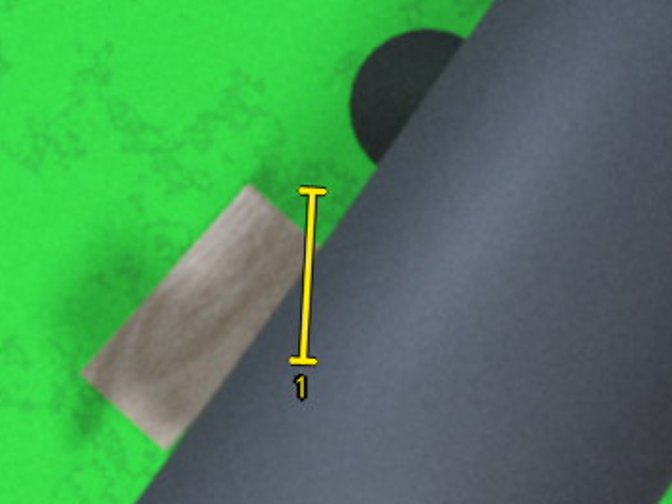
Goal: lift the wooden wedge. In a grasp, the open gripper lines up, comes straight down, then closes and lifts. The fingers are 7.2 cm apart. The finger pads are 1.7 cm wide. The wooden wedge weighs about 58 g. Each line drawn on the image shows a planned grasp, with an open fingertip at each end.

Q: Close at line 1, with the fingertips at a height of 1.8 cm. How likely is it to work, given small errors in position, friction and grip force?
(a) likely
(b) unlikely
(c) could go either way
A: b
